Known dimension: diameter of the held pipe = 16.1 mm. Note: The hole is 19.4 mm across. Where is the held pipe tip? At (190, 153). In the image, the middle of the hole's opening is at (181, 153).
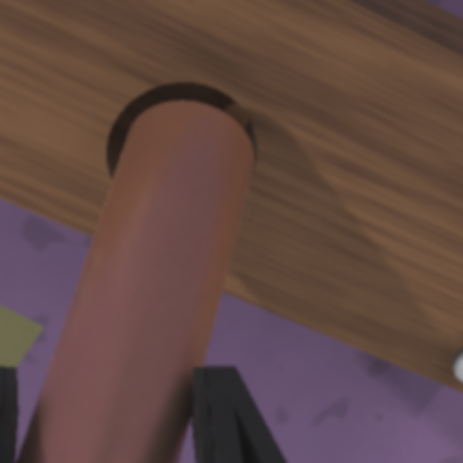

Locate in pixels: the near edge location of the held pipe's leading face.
(180, 100)
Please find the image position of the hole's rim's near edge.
(172, 82)
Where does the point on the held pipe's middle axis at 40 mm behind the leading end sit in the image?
(118, 394)
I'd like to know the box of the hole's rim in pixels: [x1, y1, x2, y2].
[106, 82, 256, 220]
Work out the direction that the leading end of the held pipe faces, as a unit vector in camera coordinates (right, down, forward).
[0.23, -0.75, 0.62]
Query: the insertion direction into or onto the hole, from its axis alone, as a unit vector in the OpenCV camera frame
[0.00, -0.59, 0.81]
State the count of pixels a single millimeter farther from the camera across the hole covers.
7.1
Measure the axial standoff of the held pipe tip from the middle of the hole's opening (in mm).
5 mm
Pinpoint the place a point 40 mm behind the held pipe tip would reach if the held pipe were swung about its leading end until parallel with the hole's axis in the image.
(212, 329)
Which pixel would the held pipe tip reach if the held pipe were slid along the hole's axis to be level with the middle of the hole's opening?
(187, 134)
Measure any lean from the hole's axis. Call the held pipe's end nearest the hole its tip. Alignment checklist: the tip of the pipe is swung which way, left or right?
right
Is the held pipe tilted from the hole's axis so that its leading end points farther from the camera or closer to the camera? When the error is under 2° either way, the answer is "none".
closer
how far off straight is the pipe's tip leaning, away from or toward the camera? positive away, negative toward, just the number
-12°
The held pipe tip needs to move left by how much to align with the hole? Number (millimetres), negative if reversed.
1
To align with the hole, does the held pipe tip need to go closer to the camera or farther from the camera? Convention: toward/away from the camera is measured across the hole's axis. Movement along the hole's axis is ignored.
farther
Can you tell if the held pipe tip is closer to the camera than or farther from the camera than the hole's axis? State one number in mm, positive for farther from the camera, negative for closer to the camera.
-3
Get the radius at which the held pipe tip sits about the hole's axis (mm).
3 mm
